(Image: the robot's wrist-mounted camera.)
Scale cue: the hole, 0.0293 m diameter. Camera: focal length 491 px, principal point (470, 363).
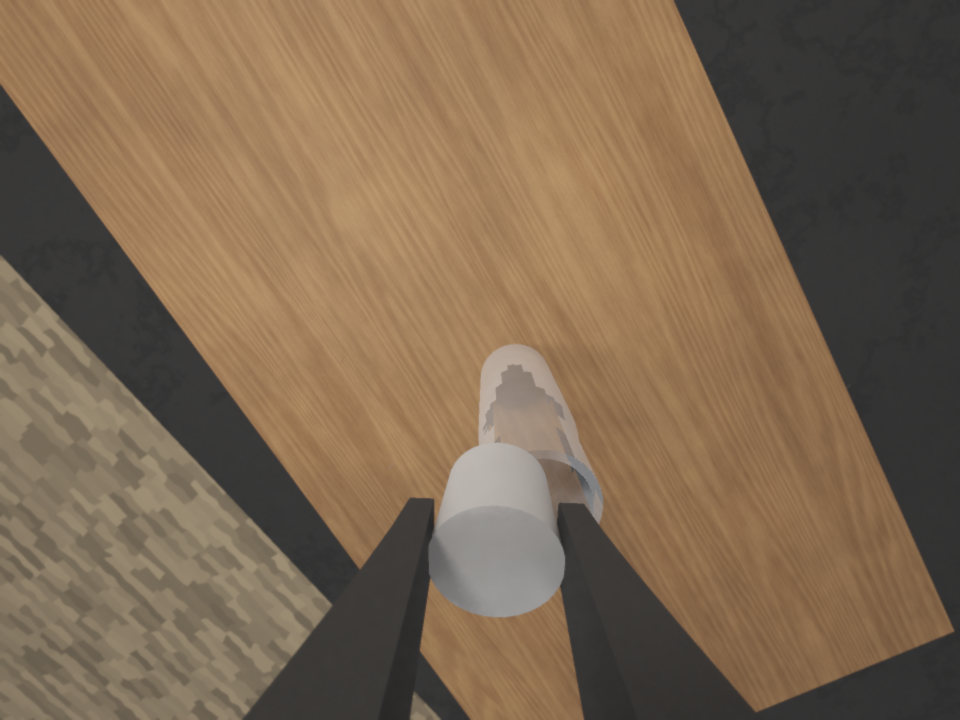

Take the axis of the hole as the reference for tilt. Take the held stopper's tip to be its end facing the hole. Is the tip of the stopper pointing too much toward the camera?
Yes
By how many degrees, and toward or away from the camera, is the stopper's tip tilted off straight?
5 degrees, toward the camera.
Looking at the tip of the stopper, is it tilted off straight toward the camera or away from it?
Toward
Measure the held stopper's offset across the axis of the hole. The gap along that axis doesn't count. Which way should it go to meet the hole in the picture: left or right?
Right
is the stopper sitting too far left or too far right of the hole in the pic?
too far left
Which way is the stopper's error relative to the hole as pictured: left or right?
Left
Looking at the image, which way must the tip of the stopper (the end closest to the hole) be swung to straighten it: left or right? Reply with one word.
left
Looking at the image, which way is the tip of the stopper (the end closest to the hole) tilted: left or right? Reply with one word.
right
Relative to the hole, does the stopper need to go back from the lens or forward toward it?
Back from the lens, 9.8 mm.
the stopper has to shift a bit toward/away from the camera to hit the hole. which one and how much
away, 9.8 mm
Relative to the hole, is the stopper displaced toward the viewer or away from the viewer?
Toward the viewer
